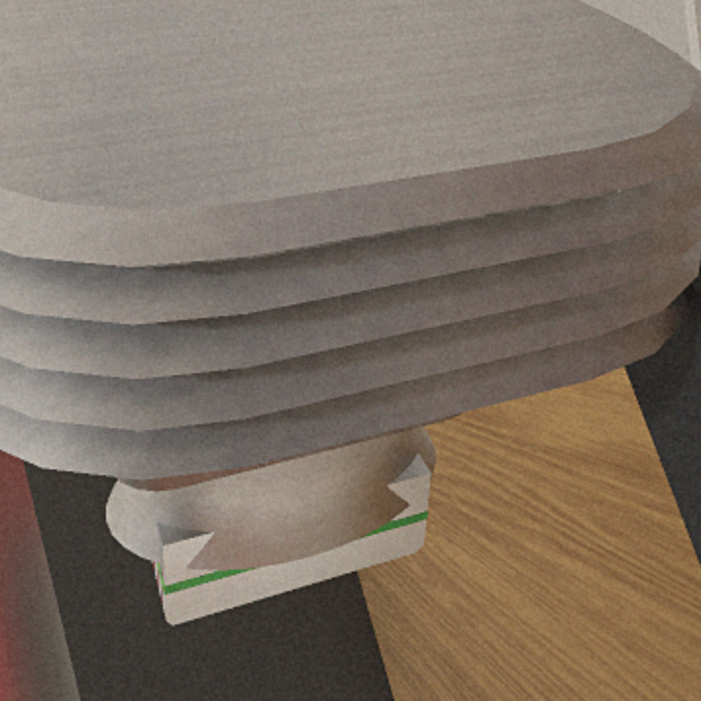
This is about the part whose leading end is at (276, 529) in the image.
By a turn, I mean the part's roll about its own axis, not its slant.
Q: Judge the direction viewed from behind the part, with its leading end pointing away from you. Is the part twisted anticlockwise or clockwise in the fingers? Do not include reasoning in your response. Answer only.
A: anticlockwise
